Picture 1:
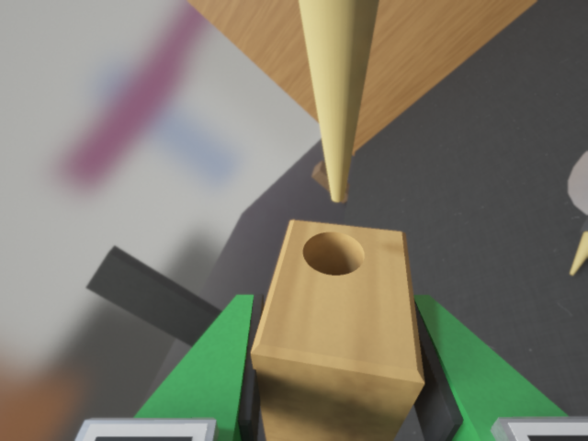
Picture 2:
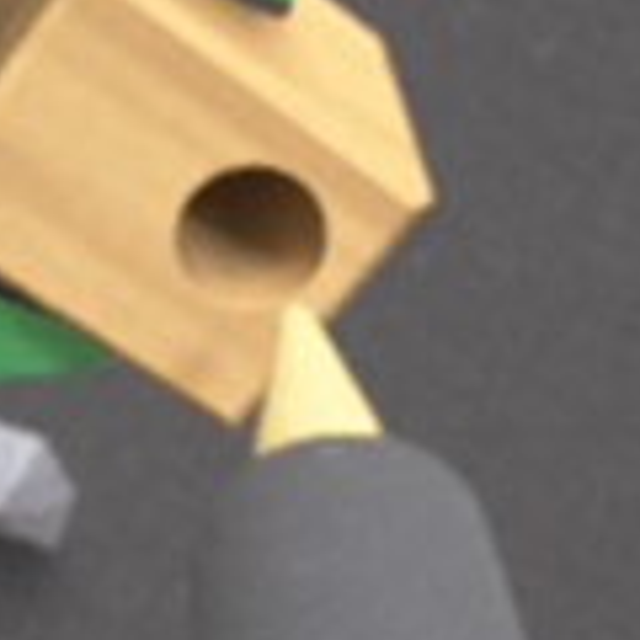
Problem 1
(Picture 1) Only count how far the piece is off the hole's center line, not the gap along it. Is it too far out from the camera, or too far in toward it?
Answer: Too far out from the camera, 3 mm.
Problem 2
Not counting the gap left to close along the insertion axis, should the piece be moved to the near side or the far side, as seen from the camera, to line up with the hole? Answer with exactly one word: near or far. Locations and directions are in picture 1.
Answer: near
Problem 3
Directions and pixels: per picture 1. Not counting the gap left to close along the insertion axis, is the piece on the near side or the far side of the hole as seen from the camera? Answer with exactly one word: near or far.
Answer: far
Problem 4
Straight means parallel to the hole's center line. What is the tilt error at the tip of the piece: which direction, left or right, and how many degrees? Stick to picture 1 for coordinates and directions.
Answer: Right, 4°
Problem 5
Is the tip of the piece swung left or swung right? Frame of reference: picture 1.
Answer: It's swung right.
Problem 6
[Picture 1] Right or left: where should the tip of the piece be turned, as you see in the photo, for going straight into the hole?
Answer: left
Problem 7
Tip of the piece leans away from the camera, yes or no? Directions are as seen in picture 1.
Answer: Yes
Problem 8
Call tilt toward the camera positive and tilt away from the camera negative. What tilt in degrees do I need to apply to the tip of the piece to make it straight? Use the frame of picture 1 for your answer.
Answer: +4°
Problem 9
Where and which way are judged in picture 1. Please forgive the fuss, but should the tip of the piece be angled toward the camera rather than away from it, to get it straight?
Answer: Yes
